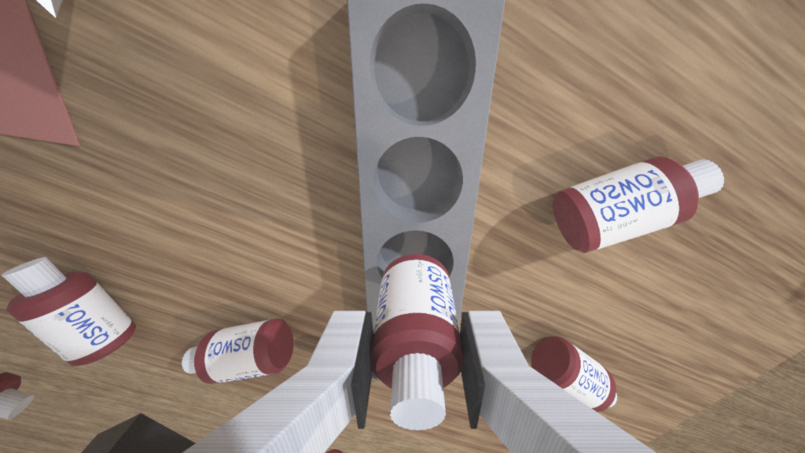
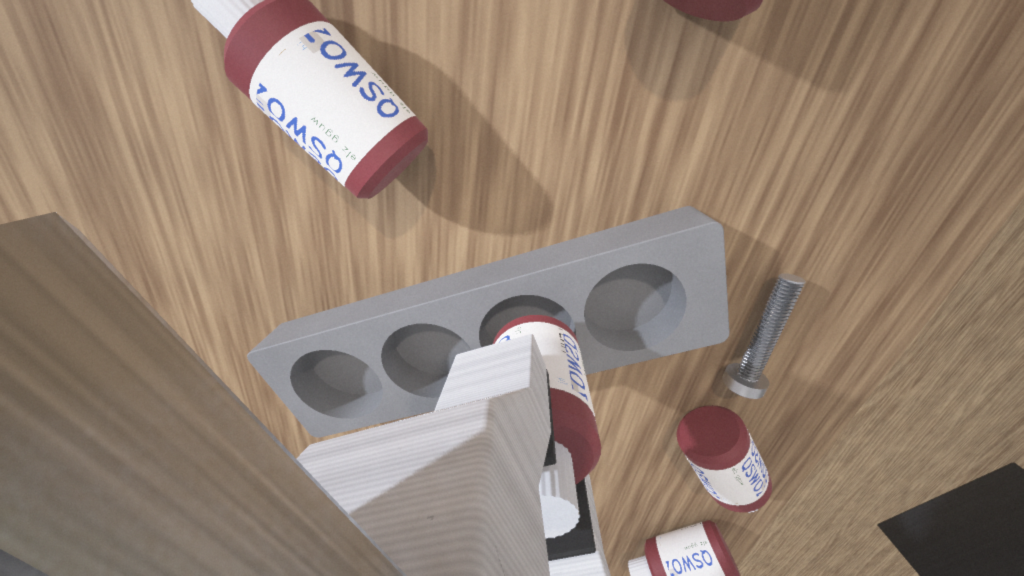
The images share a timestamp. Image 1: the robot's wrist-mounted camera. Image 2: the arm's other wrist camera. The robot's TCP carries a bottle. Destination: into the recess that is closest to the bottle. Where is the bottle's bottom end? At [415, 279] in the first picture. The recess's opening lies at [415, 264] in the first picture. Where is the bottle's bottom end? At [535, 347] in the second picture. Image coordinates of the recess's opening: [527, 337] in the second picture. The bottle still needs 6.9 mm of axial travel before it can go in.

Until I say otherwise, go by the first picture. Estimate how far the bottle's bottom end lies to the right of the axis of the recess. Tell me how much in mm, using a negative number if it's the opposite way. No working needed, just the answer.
0.0

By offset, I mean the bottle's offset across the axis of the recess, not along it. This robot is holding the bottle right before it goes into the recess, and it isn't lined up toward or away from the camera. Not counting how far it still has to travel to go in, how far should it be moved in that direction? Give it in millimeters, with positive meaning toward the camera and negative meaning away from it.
+2.6 mm

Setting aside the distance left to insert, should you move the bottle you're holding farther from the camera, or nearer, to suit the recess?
Nearer

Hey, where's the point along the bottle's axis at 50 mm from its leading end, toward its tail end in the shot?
[417, 405]

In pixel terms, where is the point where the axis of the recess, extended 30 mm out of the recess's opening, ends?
[416, 317]

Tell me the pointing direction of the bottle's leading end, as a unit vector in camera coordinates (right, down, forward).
[0.00, -0.46, 0.89]

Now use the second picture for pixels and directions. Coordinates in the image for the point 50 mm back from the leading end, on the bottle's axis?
[542, 506]

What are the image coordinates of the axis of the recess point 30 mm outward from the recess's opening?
[528, 404]

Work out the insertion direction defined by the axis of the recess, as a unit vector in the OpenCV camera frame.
[0.00, -0.46, 0.89]

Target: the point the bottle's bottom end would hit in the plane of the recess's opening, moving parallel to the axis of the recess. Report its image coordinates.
[534, 335]

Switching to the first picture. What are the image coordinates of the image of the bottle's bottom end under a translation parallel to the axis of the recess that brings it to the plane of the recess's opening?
[415, 269]
